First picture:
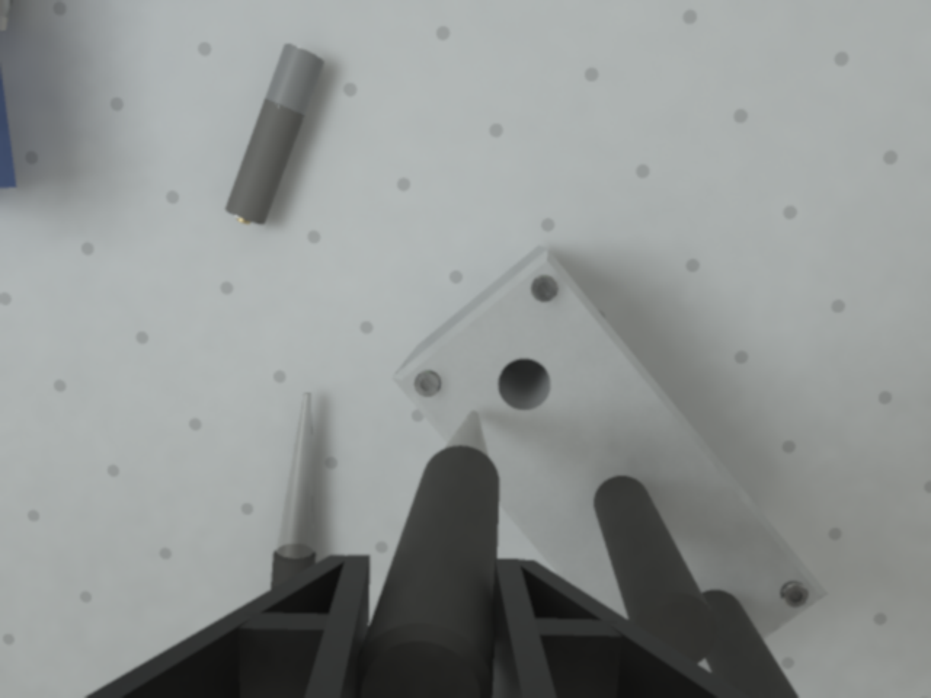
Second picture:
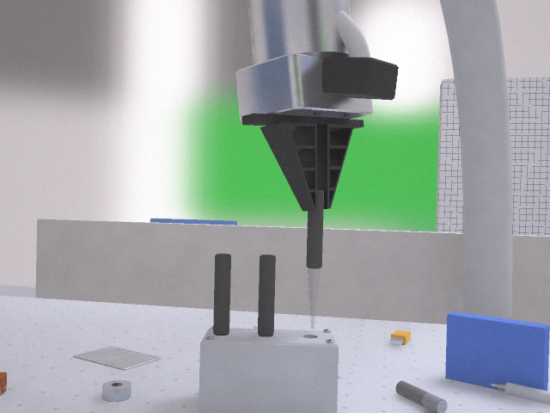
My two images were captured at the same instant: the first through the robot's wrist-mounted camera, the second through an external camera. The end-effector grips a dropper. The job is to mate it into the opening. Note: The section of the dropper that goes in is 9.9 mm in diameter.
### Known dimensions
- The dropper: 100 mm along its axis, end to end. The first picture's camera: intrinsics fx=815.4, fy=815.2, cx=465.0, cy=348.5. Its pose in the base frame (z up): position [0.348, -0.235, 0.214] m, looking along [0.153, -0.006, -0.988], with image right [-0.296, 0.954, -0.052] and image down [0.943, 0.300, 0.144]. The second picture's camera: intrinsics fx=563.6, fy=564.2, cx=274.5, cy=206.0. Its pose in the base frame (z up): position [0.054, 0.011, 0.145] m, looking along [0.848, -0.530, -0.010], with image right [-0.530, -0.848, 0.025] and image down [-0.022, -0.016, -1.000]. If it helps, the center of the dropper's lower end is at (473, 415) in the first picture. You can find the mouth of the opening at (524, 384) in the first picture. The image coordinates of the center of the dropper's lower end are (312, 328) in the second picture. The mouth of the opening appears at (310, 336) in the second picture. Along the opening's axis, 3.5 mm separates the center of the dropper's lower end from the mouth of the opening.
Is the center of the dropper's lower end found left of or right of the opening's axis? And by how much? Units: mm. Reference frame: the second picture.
2 mm right

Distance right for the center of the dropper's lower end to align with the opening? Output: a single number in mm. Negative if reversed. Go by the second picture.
-2

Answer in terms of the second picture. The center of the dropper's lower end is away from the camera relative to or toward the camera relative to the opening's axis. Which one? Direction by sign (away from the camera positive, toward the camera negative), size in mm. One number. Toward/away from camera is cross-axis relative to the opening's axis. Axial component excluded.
12

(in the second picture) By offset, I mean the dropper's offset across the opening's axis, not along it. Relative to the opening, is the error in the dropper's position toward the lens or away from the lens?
Away from the lens
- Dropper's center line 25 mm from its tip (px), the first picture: (467, 447)
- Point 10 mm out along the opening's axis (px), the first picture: (525, 394)
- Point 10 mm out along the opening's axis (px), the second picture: (310, 322)
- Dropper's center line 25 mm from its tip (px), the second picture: (313, 293)
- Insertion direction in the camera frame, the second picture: [-0.03, 1.00, 0.01]
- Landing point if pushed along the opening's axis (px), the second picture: (312, 332)
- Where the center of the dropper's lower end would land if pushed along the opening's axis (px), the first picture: (474, 411)

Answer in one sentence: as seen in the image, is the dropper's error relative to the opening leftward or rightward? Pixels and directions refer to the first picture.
Its error is leftward.

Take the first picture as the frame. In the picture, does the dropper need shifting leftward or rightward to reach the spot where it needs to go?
It needs shifting rightward.
